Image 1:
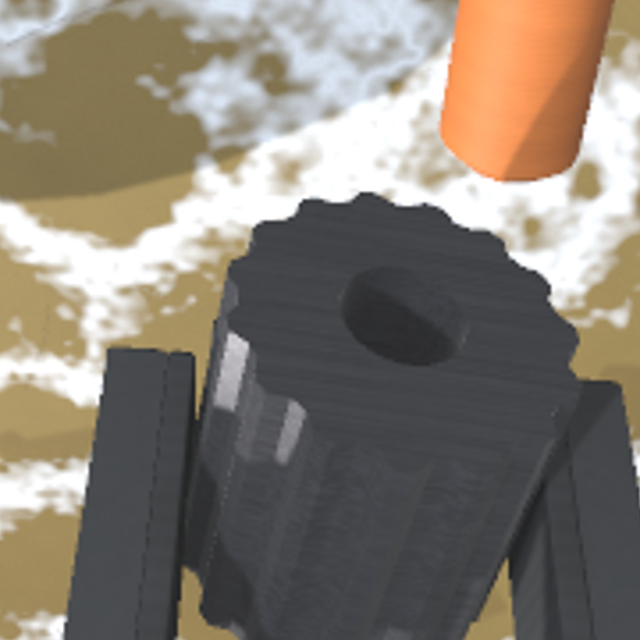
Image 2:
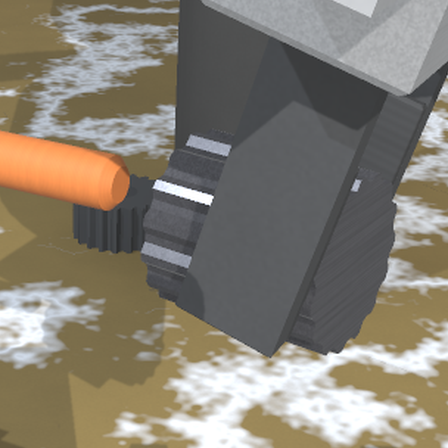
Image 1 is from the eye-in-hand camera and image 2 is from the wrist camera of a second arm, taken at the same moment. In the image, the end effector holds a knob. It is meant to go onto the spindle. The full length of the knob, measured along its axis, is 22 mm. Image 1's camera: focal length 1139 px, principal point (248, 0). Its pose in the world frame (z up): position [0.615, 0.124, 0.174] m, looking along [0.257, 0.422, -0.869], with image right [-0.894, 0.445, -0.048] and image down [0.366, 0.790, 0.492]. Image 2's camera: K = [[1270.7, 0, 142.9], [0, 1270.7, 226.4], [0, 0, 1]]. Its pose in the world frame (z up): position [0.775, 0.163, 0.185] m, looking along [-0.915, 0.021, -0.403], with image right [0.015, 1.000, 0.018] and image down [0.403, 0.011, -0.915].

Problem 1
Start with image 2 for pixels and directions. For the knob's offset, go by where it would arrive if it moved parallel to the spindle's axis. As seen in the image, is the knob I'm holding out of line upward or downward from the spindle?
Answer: downward

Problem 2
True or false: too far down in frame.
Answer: True

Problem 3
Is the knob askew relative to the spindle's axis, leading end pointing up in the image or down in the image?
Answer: up

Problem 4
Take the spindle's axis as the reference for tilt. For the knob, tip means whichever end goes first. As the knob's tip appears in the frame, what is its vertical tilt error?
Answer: Tip tilted up

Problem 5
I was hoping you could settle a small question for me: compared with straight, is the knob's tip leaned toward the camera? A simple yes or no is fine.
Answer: No

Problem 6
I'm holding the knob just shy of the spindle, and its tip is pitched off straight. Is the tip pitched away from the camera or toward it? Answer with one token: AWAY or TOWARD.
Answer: AWAY

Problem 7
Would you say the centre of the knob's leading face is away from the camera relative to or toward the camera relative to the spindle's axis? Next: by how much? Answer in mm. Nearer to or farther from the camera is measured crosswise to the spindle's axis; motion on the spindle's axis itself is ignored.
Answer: toward, 3.7 mm

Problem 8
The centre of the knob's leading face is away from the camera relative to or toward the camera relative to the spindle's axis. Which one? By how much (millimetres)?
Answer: toward, 3.7 mm
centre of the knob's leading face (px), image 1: (403, 314)
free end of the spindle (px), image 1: (504, 155)
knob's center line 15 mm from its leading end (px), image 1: (352, 473)
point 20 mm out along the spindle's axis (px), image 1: (455, 409)
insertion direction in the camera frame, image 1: [0.05, -0.87, -0.49]
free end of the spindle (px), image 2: (120, 184)
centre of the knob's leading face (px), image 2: (191, 214)
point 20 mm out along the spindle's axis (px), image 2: (263, 216)
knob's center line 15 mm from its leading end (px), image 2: (298, 247)
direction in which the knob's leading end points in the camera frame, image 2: [-0.82, -0.26, 0.51]
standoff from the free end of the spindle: 12.2 mm
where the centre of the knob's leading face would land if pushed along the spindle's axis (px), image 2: (104, 195)
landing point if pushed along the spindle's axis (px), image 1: (428, 150)
